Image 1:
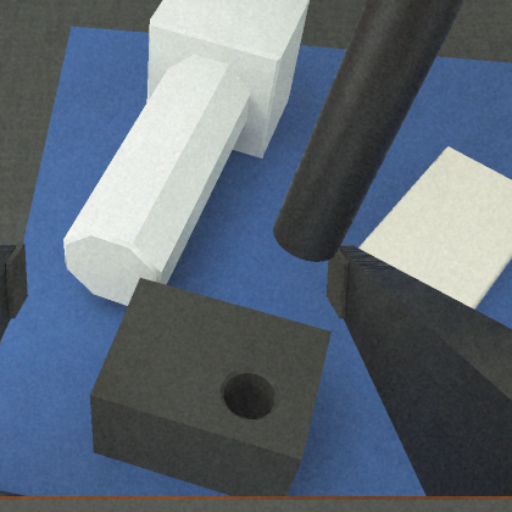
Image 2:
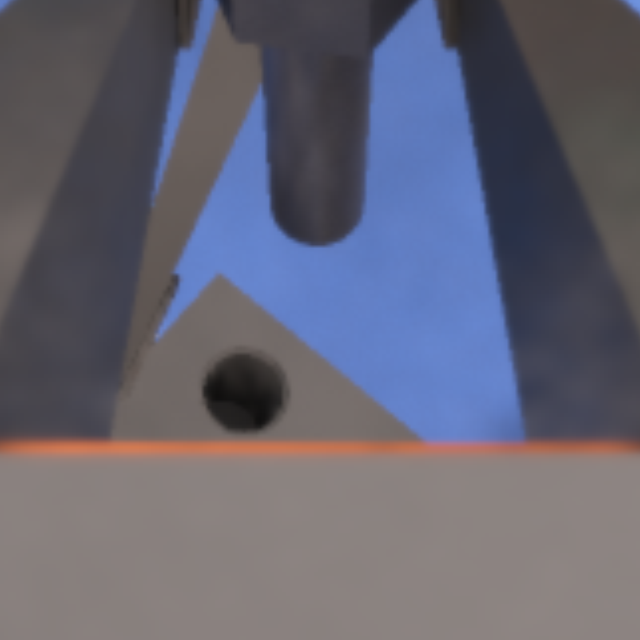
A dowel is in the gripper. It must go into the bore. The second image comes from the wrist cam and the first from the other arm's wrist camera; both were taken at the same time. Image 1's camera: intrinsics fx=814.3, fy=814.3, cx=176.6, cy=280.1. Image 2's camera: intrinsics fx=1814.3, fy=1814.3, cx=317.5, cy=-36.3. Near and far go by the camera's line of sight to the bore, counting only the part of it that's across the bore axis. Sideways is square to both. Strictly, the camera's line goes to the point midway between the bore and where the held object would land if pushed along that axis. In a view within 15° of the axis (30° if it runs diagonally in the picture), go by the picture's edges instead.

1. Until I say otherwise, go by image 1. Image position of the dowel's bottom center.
[306, 237]

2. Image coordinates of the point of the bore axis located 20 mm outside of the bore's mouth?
[262, 347]

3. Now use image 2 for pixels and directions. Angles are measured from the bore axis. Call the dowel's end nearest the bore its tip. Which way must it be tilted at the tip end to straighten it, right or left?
left

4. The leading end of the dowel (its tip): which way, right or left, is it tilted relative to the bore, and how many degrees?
Right, 9°

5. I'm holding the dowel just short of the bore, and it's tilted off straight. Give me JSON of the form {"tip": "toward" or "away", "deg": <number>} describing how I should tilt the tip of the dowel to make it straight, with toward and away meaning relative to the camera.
{"tip": "toward", "deg": 7}

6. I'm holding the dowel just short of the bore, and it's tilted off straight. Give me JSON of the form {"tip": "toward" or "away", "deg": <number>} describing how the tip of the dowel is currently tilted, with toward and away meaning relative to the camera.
{"tip": "away", "deg": 7}

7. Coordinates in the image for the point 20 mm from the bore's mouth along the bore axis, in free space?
[267, 341]

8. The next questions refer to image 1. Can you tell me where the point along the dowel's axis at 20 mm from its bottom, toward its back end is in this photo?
[349, 141]

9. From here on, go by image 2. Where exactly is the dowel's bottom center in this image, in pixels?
[317, 201]

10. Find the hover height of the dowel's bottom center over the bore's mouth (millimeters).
58.7

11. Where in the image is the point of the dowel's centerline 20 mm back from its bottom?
[317, 133]

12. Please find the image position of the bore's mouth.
[244, 390]

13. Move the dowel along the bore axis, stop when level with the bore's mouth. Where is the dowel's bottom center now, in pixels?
[240, 370]

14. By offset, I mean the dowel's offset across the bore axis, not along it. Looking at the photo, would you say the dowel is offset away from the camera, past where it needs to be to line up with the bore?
Yes

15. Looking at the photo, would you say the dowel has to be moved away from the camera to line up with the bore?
No

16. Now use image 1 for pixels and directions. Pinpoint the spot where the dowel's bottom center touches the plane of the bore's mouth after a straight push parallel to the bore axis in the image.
[258, 404]

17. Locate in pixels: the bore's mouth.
[250, 394]

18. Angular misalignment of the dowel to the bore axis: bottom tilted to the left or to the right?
left

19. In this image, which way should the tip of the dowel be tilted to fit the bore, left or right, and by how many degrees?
Right, 7 degrees
